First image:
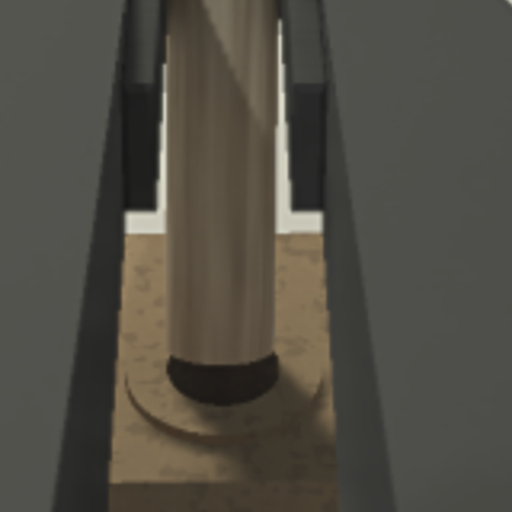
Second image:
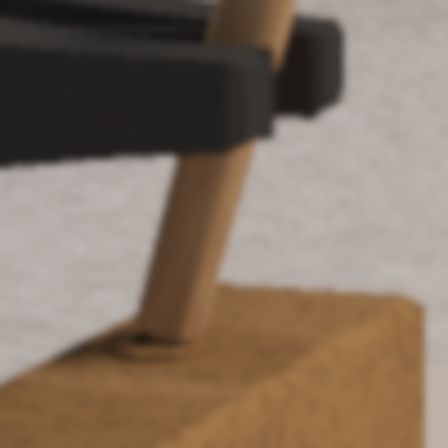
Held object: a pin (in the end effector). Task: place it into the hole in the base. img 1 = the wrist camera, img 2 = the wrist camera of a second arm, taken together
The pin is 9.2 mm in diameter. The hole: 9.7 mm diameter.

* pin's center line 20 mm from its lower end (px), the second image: [206, 184]
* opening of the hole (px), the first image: [223, 367]
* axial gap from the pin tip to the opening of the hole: 1.8 mm
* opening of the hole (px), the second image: [165, 337]
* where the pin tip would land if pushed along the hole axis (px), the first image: [219, 362]
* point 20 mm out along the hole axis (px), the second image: [155, 186]
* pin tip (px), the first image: [219, 346]
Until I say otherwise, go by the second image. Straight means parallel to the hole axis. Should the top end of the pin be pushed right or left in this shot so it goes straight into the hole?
Left.
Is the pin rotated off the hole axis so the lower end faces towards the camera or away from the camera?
away
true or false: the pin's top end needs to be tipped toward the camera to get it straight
false
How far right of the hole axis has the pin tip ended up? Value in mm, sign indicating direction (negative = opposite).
0.7
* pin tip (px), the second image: [169, 323]
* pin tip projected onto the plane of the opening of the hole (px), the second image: [170, 336]
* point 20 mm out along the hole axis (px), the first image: [222, 170]
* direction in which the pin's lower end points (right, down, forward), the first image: [-0.01, 0.99, 0.12]
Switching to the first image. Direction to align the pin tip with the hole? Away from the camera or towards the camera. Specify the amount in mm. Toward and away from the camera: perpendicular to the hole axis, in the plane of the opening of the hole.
0.6 mm towards
